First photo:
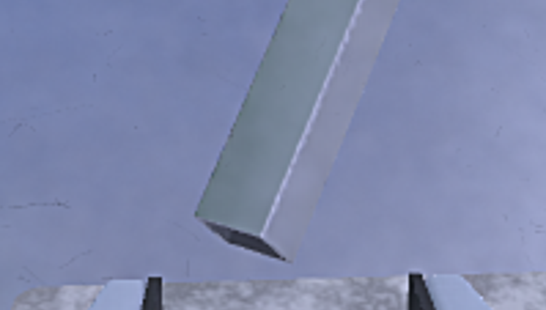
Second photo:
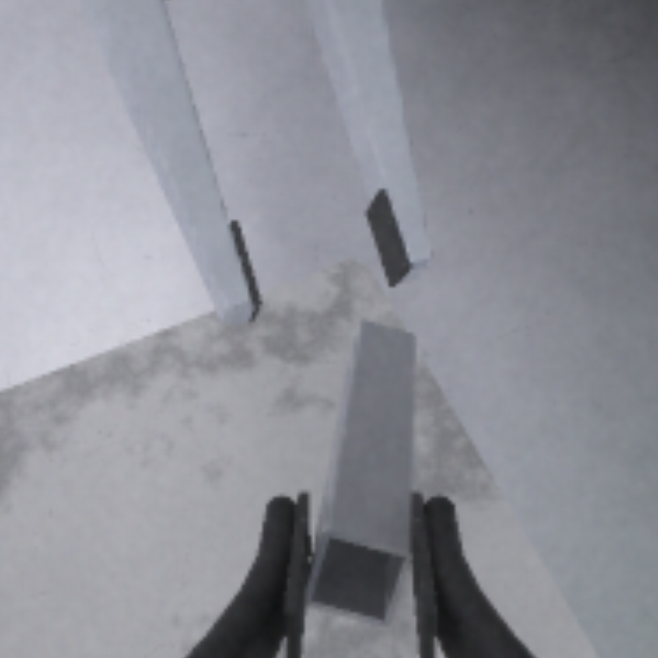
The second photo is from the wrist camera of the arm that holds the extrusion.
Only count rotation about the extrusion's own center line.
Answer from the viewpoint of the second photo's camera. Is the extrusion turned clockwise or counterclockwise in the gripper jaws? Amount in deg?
15° clockwise

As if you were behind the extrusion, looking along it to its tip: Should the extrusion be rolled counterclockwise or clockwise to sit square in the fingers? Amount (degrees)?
15° counterclockwise

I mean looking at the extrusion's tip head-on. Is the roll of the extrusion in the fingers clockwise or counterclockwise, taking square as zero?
counterclockwise

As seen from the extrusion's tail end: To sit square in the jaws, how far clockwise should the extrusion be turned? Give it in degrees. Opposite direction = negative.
-15
